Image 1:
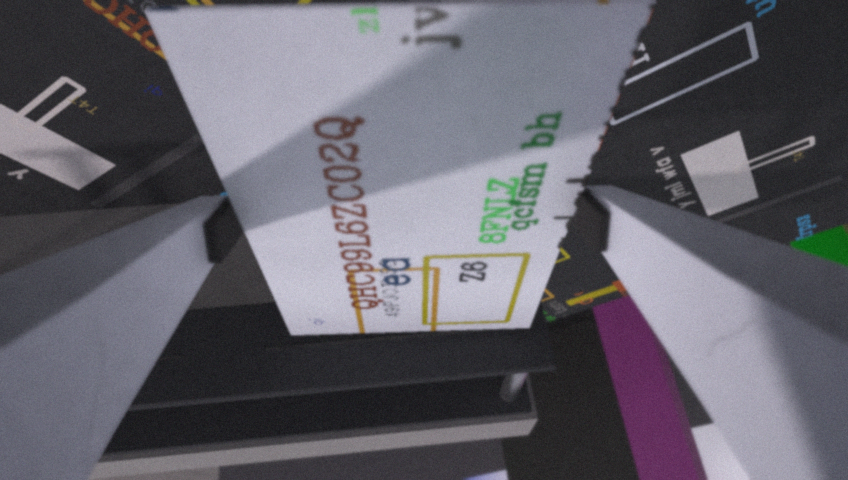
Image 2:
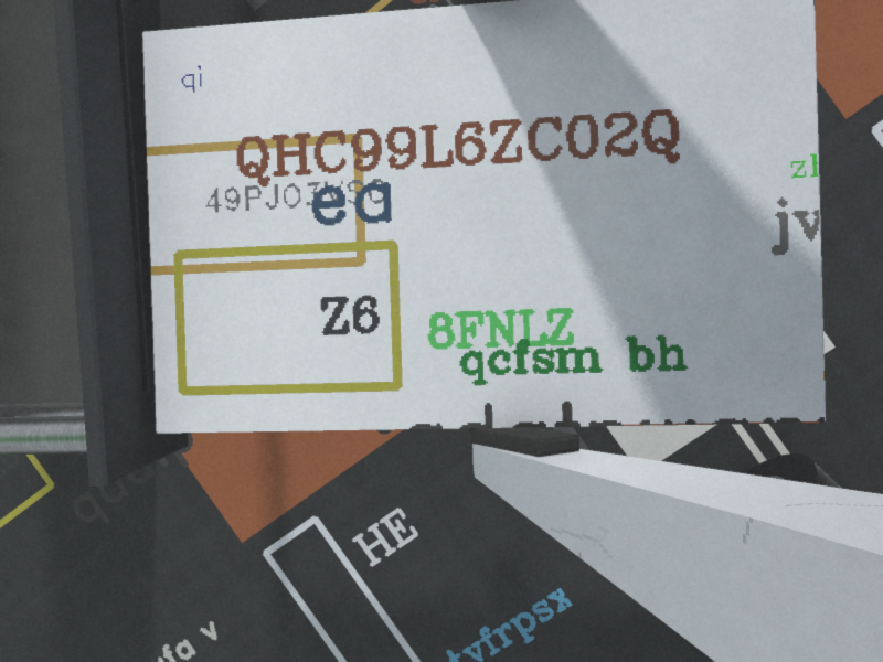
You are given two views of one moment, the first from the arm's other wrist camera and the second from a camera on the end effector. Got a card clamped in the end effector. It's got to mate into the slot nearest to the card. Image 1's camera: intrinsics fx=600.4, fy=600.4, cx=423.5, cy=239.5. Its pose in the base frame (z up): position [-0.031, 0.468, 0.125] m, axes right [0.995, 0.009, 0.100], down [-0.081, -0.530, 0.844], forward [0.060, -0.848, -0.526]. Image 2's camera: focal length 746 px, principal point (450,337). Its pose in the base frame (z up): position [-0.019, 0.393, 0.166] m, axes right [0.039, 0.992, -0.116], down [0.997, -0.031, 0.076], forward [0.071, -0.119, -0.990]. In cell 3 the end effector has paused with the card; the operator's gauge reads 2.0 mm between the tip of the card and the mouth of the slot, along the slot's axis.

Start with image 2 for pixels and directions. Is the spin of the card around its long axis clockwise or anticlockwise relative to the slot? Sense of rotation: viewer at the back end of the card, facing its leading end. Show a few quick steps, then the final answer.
Across its leading end, its midline runs from (143,43) to (157,422)
Matched to the slot, that would run from (137,39) to (162,420)
So it's rolled about 4° clockwise
So: Clockwise
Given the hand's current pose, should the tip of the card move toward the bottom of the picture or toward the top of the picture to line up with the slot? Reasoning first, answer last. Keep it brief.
Leading end at (150,233), slot at (132,188)
Gap along the axis ≈ 2.0 mm
Pushed straight in, it lands at (136,234)
Its miss has a component of 45.6 px toward the bottom of the picture
Scale that way ≈ 7.55 px/mm
Offset = 45.6 / 7.55 = 6.0 mm
So: Up
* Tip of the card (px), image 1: (410,329)
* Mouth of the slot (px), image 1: (384,336)
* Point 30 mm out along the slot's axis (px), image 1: (377,273)
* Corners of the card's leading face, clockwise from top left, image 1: (297,331), (522,324), (523,328), (297,335)
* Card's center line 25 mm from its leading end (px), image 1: (409,277)
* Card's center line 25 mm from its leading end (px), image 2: (330,224)
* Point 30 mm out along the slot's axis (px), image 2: (349,176)
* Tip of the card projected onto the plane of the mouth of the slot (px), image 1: (410,333)
